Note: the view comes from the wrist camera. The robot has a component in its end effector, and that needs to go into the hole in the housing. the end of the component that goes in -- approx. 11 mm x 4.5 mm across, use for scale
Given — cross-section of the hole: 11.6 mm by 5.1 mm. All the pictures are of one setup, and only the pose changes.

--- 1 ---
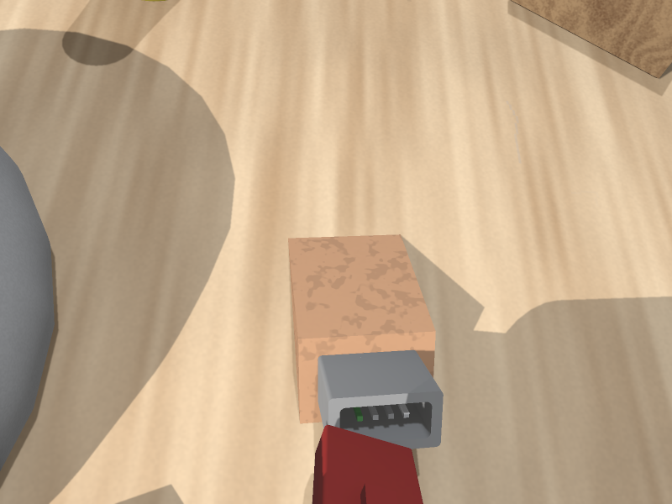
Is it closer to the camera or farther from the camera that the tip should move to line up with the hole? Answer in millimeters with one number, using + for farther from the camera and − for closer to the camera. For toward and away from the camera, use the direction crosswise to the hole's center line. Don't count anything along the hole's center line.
-1.1
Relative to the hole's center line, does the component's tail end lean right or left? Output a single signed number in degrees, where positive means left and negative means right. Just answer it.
8

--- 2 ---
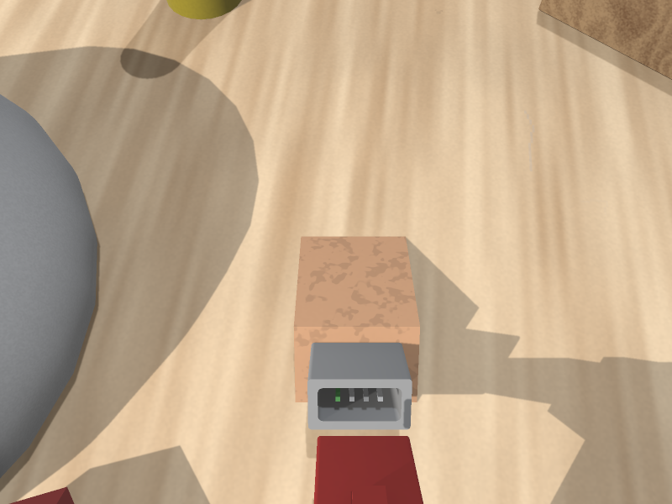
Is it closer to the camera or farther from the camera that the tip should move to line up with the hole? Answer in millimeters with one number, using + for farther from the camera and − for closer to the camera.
0.0
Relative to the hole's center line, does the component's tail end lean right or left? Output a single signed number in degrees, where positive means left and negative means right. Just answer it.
0

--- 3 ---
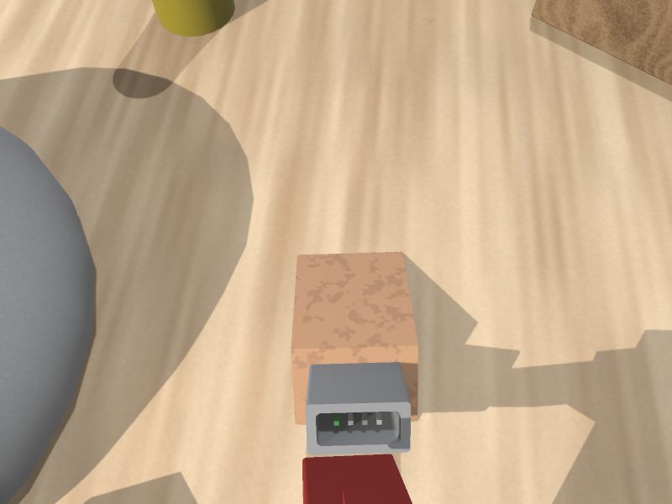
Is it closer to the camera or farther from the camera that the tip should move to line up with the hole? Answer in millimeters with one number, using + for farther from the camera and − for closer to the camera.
0.1
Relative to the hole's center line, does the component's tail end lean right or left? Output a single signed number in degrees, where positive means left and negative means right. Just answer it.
-5

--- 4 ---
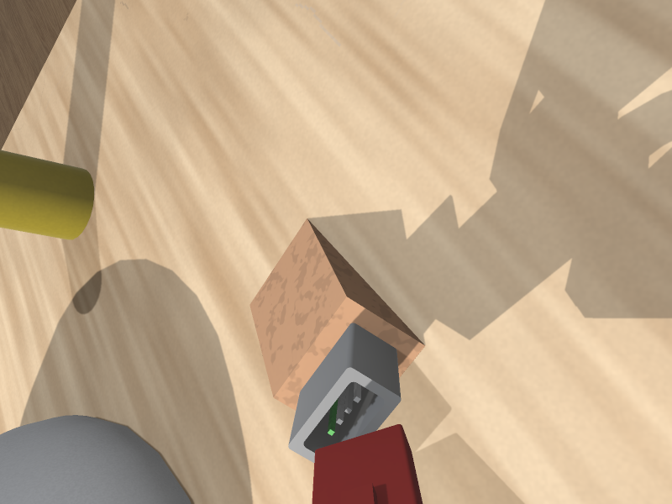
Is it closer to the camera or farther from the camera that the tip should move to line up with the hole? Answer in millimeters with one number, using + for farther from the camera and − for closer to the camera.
-1.8
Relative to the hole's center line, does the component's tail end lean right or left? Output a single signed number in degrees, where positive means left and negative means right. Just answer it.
-3

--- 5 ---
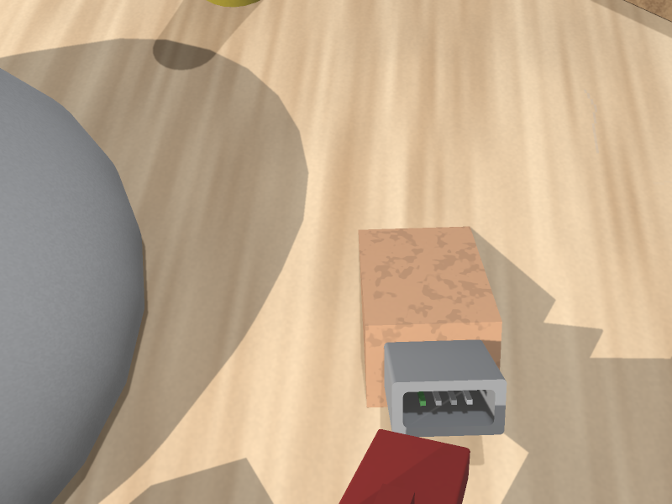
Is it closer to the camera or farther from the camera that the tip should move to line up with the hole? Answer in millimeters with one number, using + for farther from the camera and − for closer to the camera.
-1.3
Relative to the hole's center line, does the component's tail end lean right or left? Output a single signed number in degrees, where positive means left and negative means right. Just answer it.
21

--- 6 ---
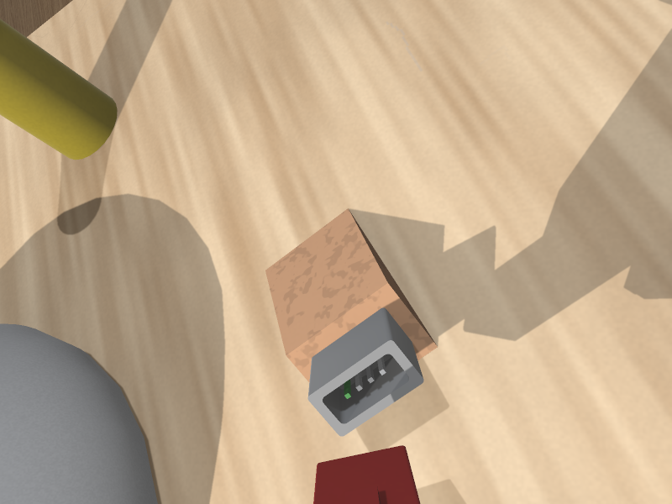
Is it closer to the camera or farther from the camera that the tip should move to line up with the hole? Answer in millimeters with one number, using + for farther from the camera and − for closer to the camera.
-5.4

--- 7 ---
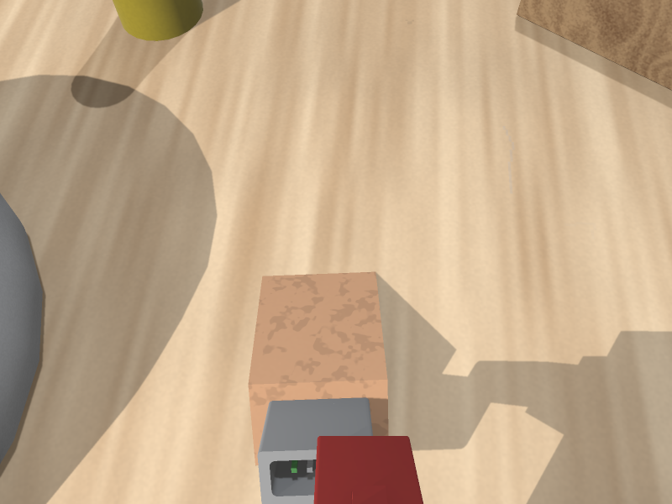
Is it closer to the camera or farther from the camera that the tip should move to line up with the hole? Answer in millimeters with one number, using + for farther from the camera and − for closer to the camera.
4.2
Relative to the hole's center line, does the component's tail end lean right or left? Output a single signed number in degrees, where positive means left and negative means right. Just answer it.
0

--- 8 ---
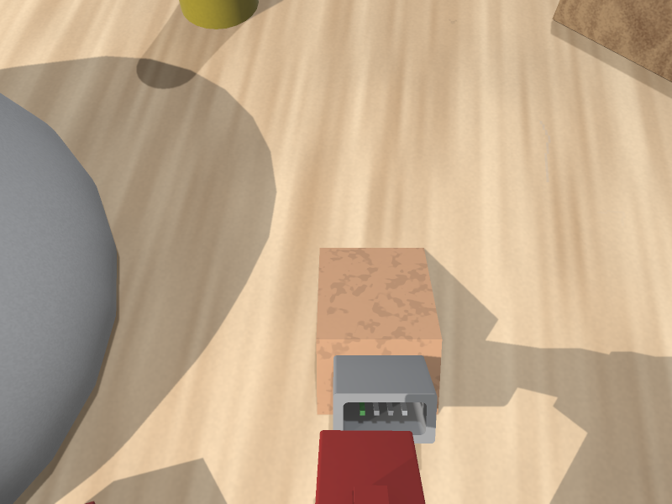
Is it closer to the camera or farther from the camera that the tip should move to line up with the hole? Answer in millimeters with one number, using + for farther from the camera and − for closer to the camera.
3.3
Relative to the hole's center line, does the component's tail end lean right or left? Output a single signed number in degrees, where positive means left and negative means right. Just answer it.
1
